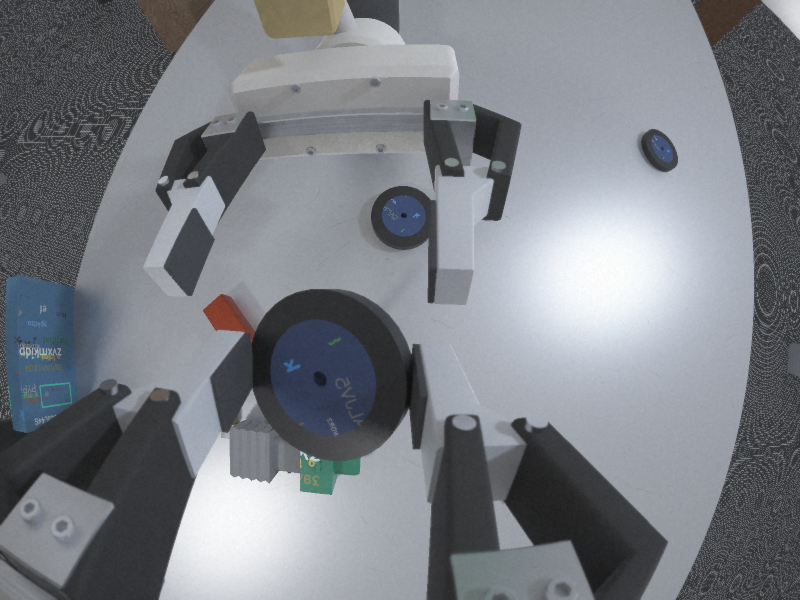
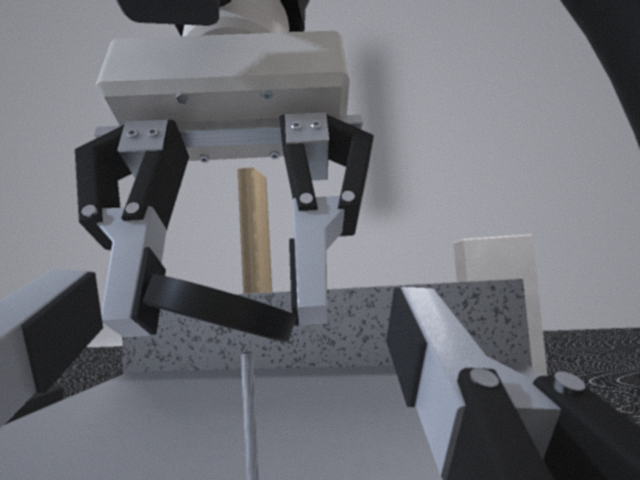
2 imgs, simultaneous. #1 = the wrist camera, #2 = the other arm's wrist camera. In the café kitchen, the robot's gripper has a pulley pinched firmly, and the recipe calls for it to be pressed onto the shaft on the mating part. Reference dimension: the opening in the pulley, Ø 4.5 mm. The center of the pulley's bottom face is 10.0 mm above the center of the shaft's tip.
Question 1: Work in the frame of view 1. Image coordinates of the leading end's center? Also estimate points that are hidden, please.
(334, 372)
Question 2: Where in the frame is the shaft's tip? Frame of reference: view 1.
(309, 366)
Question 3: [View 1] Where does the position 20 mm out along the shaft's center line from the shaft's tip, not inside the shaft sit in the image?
(296, 370)
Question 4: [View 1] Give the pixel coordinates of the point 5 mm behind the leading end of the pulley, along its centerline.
(326, 375)
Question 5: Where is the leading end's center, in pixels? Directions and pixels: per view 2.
(217, 323)
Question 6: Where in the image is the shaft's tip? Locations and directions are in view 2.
(246, 352)
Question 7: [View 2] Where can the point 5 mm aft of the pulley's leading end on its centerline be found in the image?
(222, 308)
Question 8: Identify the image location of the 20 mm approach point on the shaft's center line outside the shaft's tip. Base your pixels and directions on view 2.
(244, 291)
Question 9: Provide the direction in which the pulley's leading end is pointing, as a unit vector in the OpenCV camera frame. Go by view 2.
[-0.26, 0.93, -0.25]
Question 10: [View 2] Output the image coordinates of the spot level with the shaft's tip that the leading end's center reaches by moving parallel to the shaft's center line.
(219, 354)
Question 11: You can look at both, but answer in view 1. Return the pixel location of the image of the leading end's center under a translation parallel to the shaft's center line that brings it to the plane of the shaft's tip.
(337, 369)
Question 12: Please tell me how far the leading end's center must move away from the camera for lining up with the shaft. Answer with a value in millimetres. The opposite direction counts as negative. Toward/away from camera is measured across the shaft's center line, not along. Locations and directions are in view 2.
-2.2
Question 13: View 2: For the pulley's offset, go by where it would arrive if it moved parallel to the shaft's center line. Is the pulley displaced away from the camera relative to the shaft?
Yes
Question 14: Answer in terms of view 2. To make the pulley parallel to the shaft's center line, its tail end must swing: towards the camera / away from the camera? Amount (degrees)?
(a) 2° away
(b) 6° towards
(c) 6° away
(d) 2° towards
b
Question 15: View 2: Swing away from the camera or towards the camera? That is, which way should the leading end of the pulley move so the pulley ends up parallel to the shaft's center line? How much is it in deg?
6° away
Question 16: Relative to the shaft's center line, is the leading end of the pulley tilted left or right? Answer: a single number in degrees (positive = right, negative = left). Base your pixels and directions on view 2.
-20
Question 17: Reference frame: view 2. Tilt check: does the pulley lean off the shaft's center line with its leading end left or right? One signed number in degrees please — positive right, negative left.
-20
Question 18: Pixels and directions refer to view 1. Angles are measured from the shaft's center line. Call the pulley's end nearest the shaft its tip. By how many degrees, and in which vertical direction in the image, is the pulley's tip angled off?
9° up
